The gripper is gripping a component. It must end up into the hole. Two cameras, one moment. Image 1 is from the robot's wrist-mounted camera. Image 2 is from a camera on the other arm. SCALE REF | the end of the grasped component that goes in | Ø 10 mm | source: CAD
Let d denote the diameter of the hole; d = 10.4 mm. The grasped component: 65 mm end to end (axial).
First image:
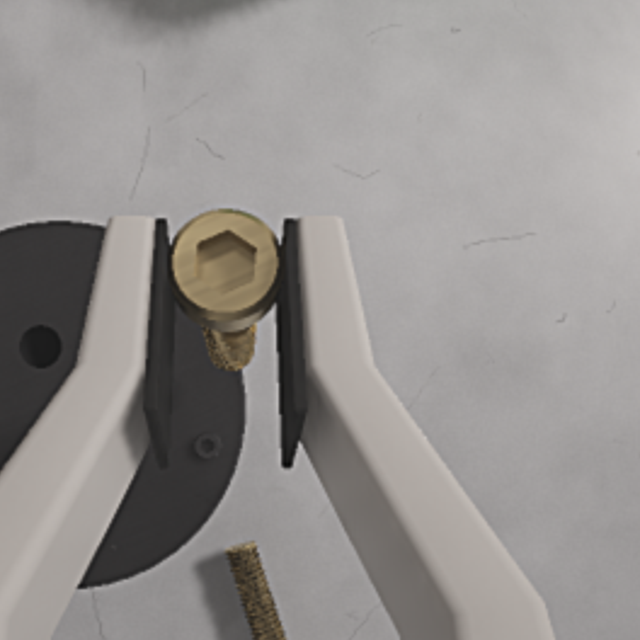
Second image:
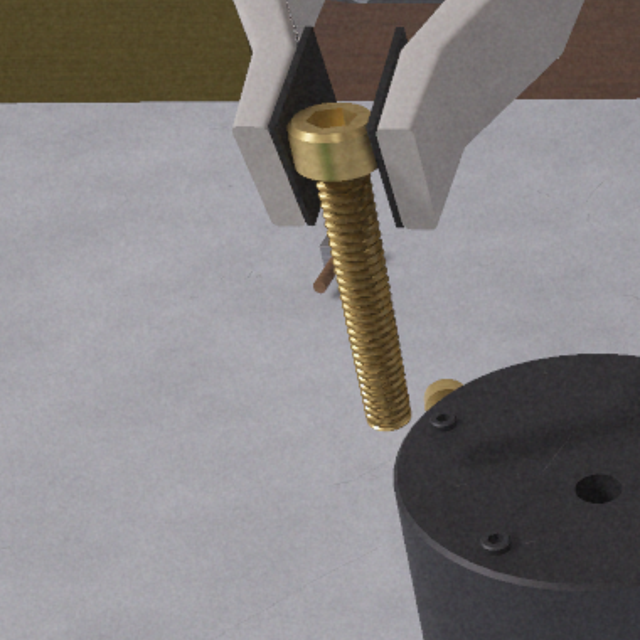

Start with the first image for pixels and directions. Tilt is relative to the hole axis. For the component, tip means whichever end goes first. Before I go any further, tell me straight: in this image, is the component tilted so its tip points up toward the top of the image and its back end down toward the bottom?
No
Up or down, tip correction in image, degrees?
Up 3.5°
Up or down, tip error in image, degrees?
Down 3.5°
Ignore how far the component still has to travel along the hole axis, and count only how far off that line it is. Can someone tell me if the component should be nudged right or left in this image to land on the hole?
It should be nudged left.
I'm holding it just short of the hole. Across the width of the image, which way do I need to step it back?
To the left.
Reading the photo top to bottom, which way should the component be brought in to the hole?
Toward the top
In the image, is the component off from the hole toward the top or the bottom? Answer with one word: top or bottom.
bottom
